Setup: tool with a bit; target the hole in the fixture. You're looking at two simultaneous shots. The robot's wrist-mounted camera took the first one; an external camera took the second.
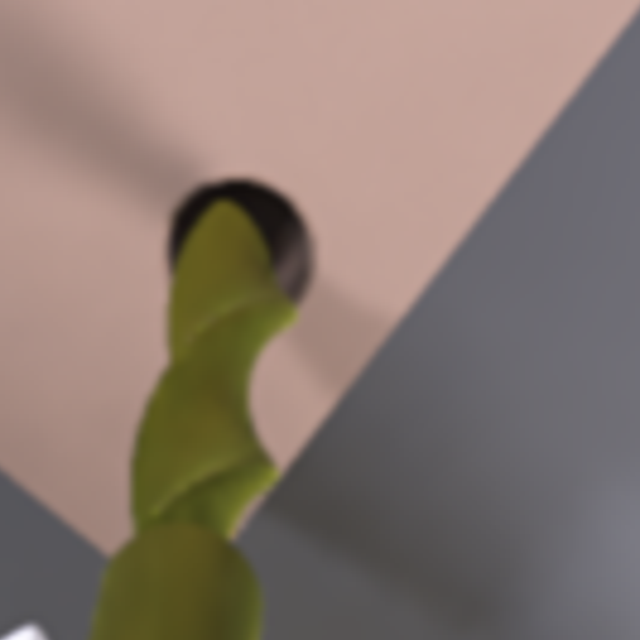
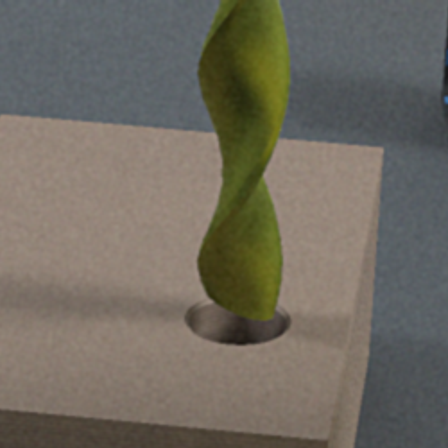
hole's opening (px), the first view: (238, 253)
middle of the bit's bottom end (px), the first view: (241, 260)
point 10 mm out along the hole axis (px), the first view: (241, 291)
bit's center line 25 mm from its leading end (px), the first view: (213, 415)
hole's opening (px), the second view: (237, 319)
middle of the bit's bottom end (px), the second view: (239, 301)
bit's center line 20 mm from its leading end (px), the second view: (242, 146)
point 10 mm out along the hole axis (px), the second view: (240, 238)
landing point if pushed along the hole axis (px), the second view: (238, 319)
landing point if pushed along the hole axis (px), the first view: (240, 252)
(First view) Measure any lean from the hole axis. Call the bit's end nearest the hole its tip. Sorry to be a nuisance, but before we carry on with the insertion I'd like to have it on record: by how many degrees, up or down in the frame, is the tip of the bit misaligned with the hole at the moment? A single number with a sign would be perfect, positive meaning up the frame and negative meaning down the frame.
+7.7°
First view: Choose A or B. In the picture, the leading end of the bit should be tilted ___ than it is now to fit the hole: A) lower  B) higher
A
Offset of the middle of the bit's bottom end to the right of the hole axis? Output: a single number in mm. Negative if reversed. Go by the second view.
+0.1
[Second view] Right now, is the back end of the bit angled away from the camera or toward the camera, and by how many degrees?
Toward the camera, 9.2 degrees
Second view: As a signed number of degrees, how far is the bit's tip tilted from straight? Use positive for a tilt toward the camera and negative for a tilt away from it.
-9.2°
